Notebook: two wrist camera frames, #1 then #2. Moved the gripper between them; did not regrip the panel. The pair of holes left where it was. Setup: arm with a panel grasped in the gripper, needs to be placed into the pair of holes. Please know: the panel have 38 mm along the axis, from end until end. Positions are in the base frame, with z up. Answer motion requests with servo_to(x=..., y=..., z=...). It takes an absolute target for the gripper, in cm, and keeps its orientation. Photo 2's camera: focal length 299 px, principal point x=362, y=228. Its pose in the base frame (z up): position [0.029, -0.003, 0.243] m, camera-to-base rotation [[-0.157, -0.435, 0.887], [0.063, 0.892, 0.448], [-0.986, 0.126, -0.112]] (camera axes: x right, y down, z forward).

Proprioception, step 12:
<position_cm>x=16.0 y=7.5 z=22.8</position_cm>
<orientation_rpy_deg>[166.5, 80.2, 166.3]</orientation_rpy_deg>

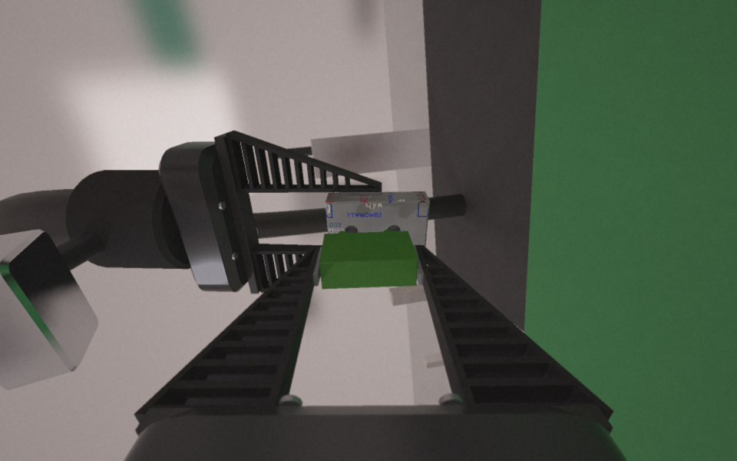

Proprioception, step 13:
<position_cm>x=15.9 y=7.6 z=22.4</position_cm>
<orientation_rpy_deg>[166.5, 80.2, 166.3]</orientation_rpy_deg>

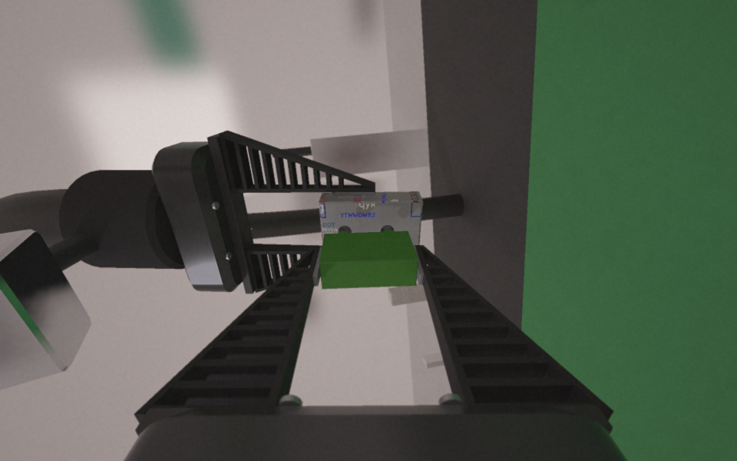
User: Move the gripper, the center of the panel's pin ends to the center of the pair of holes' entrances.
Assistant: servo_to(x=16.8, y=7.8, z=22.2)
